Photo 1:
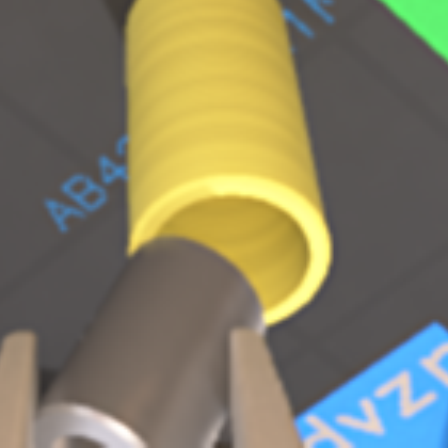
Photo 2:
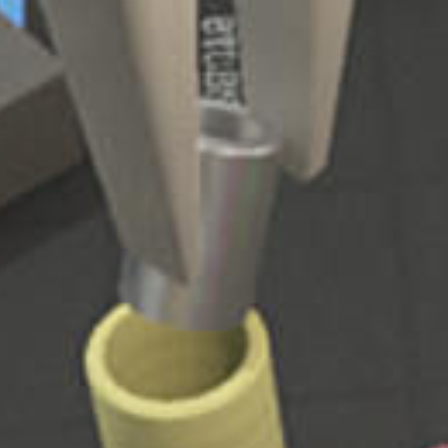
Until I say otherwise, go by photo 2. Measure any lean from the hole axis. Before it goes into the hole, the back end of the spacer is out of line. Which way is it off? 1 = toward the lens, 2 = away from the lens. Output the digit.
2
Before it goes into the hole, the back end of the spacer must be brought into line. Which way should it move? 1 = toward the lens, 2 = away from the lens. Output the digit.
1
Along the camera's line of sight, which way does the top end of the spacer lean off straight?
Away from the camera
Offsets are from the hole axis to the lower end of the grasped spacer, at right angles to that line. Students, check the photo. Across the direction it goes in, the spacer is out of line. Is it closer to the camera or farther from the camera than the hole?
Farther
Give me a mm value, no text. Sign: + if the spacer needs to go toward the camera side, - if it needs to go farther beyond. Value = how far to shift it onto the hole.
2.9
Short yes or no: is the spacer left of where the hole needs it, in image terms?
No
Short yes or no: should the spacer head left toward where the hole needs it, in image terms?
Yes
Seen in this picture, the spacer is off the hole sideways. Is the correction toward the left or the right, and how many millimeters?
Toward the left, 1.6 mm
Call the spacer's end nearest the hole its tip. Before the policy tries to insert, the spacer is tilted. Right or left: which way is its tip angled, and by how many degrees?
Left, 19 degrees
